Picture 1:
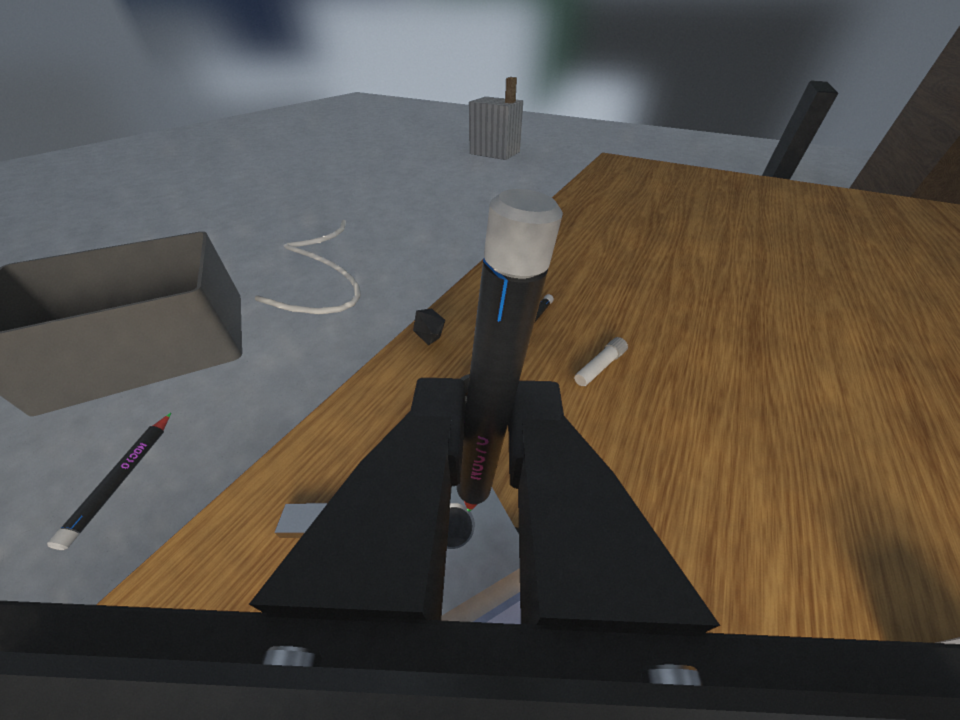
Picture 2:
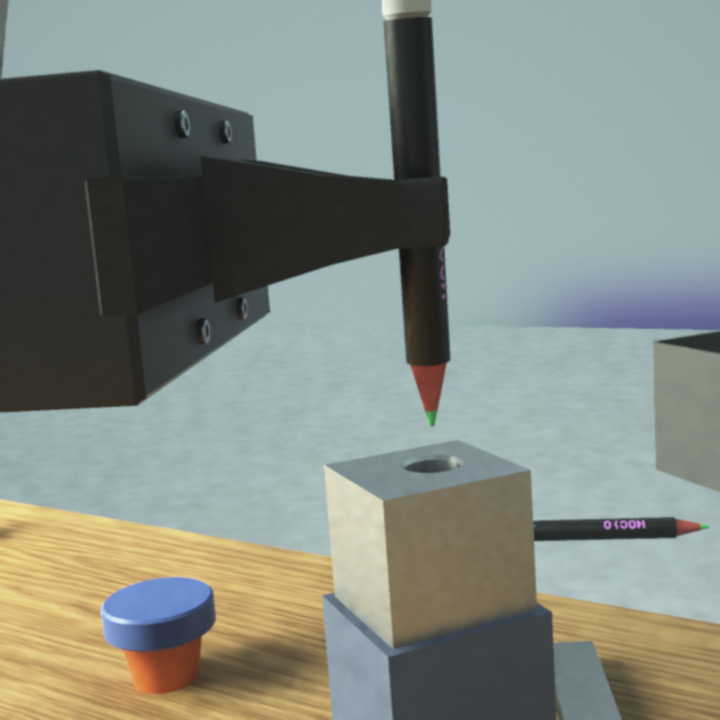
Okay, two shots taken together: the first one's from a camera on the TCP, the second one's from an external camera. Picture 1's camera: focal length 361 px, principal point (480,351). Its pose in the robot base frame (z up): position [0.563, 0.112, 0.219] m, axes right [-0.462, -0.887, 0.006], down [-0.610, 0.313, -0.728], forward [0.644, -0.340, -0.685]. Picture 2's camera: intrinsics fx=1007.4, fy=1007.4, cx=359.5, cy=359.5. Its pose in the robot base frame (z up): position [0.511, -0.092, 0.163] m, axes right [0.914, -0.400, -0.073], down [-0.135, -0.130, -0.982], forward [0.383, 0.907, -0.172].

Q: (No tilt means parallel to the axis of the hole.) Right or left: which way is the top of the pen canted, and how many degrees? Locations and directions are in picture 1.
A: Right, 5.5 degrees
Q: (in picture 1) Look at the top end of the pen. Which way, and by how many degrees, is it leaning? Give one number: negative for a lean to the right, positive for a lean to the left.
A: -5.5°
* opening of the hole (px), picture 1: (452,525)
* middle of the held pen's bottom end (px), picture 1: (469,510)
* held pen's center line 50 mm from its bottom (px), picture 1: (489,404)
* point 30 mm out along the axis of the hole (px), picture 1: (447,478)
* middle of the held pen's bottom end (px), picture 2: (432,425)
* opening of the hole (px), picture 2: (432,463)
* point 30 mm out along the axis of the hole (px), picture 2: (424,327)
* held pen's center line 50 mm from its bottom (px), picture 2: (417,187)
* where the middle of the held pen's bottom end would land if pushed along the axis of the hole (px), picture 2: (435,470)
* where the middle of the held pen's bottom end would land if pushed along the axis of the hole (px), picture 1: (469,523)
